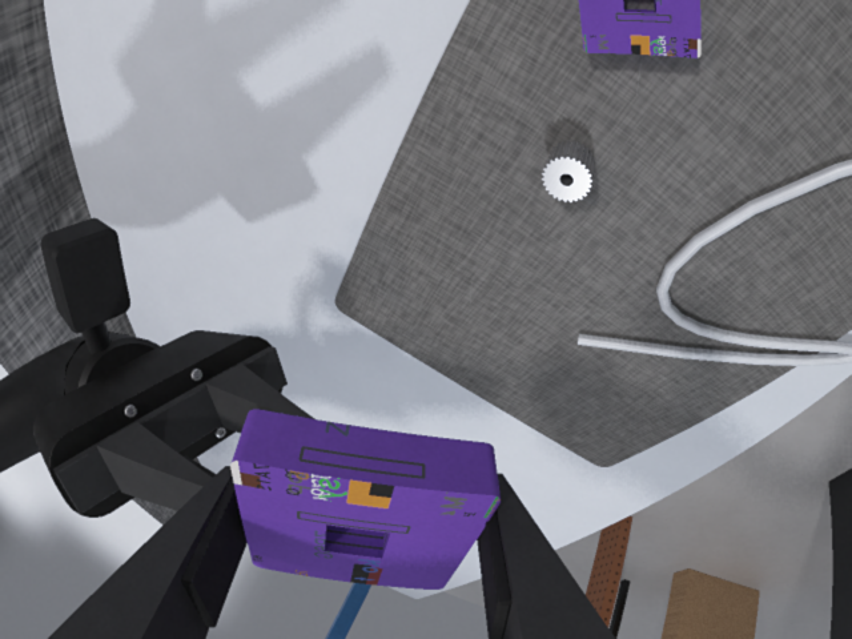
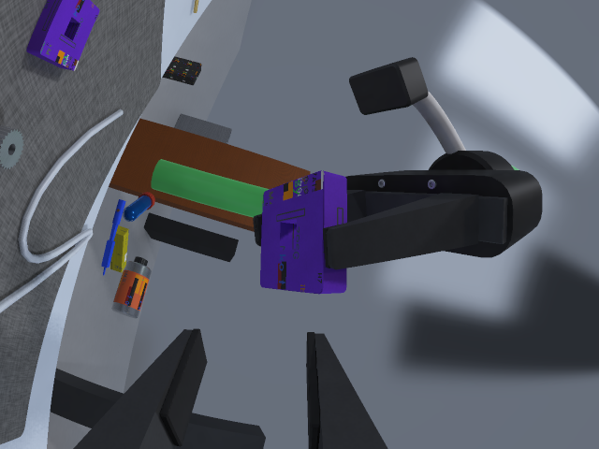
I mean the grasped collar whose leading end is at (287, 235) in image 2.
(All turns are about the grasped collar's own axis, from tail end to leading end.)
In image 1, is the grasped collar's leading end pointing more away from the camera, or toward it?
Away
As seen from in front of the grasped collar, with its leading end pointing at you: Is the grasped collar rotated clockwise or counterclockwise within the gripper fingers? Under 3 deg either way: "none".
Counterclockwise
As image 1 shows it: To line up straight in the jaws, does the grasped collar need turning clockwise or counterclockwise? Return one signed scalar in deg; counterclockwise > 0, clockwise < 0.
+11
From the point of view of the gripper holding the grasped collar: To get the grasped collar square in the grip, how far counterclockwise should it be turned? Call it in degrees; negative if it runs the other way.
+11
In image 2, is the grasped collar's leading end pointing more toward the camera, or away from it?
Toward
